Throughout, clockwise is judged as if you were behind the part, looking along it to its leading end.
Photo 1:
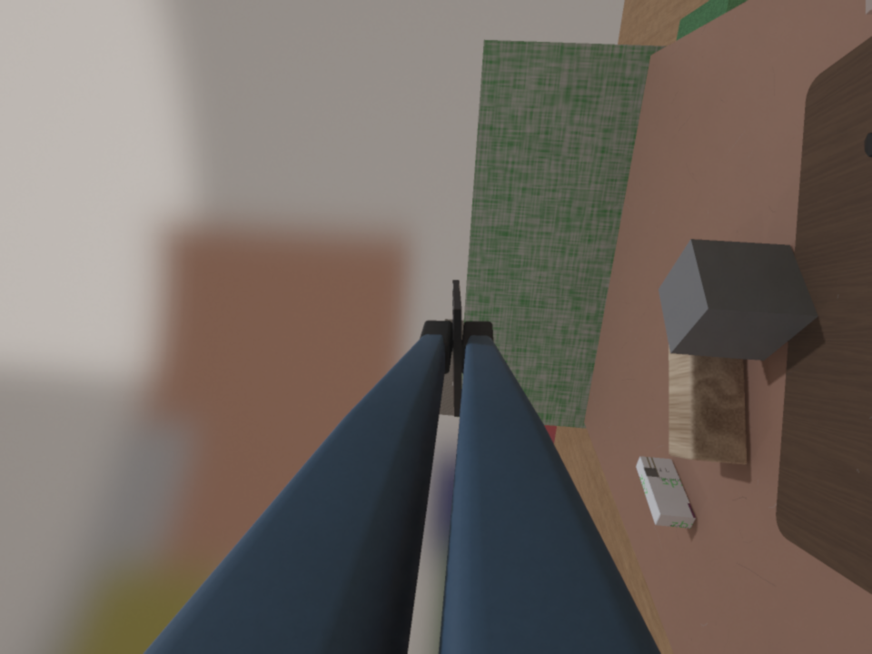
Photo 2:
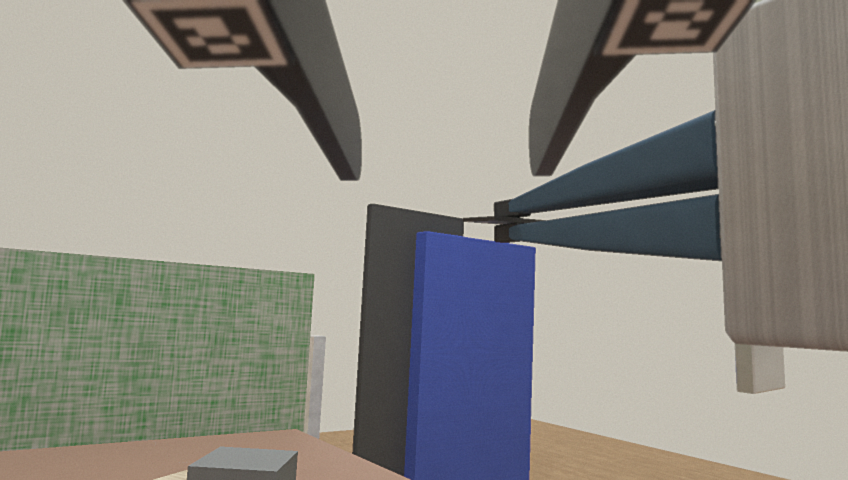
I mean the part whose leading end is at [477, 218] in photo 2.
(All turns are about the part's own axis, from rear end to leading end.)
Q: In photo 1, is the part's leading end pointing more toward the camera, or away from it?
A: Away
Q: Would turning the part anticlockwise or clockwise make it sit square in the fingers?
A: Clockwise
